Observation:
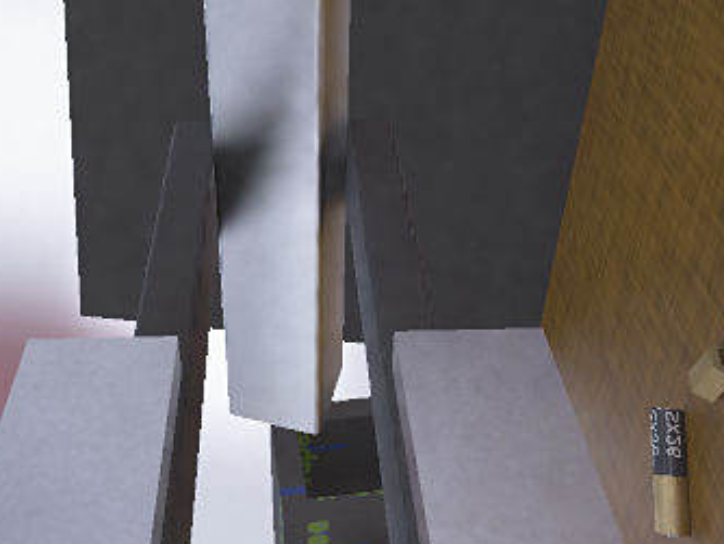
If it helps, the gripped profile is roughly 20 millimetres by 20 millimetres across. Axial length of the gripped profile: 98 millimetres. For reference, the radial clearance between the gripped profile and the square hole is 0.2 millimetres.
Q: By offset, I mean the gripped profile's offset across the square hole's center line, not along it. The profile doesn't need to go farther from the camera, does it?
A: No, it doesn't.

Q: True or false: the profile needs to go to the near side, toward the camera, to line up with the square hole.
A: True

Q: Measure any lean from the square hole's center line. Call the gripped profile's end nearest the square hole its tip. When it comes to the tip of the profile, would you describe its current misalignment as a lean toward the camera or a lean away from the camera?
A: Away

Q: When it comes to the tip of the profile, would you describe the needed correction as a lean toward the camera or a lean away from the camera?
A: Toward

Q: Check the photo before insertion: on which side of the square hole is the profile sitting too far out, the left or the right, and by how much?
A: The left, 12.9 mm

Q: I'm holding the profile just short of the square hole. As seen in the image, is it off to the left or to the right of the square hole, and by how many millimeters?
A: To the left, 12.9 mm

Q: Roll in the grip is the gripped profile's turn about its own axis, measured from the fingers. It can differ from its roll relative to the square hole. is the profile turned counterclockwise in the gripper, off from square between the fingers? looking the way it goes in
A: no

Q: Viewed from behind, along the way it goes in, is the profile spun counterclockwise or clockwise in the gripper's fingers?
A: clockwise

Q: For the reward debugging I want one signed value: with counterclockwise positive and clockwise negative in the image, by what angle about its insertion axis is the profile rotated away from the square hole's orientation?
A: -23°

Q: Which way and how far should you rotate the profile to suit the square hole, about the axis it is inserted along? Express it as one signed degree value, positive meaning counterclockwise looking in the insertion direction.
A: +23°
